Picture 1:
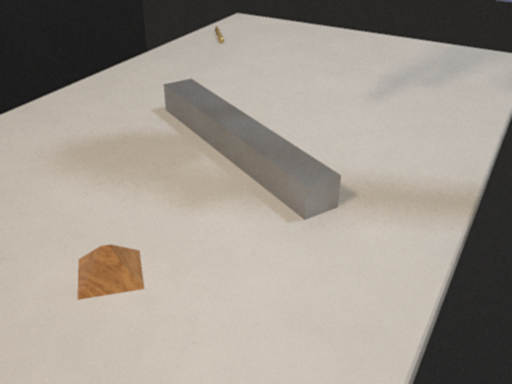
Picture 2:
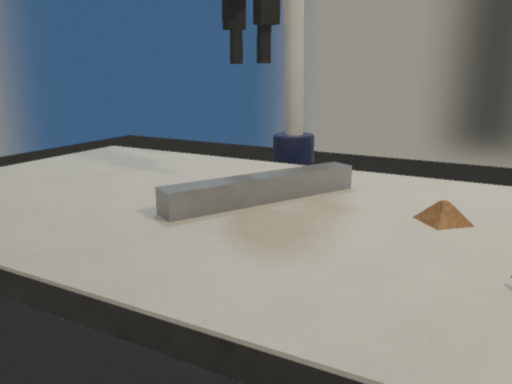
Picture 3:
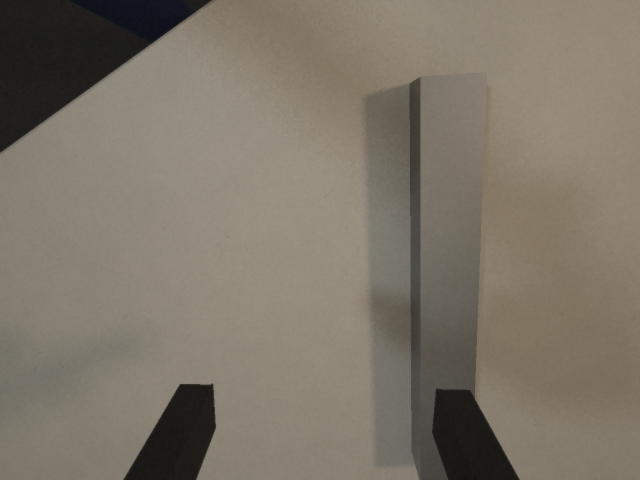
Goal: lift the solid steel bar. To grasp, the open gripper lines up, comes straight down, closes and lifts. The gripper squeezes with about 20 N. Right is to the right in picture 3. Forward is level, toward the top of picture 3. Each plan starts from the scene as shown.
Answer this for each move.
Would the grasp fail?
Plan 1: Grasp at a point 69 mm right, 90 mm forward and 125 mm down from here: Yes
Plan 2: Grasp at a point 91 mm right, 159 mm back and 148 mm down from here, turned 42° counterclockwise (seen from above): Yes
